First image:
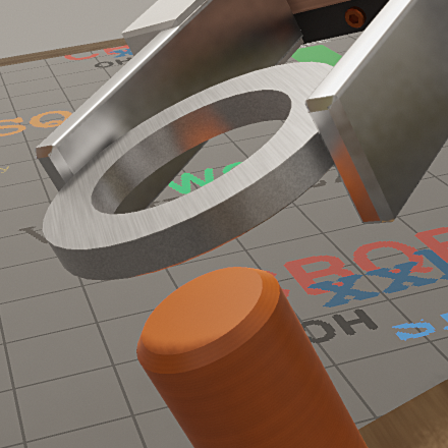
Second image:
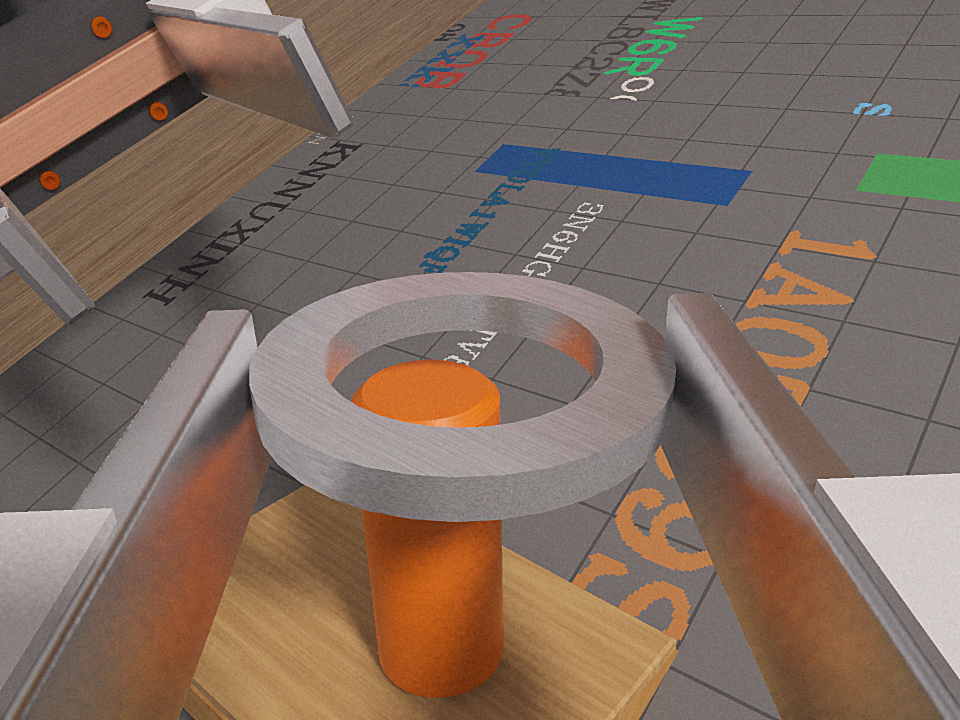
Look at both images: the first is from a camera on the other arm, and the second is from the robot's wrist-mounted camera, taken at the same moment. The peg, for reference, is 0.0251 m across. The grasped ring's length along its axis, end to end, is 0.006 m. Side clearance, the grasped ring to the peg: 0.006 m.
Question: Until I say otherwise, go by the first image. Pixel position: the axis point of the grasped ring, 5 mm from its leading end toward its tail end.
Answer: (192, 154)

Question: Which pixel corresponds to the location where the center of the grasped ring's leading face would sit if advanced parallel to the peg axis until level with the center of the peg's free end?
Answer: (234, 231)

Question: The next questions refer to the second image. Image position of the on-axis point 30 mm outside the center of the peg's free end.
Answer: (413, 212)

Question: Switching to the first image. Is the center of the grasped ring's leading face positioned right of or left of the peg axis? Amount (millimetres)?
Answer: 11.0 mm right

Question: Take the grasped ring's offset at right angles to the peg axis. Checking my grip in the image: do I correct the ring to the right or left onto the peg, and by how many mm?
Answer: Left, 11.0 mm

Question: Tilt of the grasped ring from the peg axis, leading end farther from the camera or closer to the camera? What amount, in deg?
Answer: 2 degrees closer

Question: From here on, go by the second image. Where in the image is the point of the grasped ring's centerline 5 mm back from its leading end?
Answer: (463, 358)

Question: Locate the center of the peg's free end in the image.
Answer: (424, 388)

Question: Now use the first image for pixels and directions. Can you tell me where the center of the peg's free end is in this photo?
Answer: (201, 309)

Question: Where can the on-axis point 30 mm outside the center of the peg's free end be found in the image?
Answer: (107, 150)

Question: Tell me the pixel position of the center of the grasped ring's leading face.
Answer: (206, 179)

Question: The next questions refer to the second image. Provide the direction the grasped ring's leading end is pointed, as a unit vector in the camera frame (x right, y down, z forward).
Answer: [0.00, 0.88, 0.48]

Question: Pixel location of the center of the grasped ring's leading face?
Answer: (463, 390)

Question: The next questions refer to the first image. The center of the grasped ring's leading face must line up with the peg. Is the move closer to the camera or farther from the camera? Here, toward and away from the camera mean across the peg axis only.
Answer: closer

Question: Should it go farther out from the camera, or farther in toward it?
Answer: Farther in toward the camera, 18.8 mm.

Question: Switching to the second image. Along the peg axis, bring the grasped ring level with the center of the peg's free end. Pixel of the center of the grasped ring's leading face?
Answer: (466, 456)
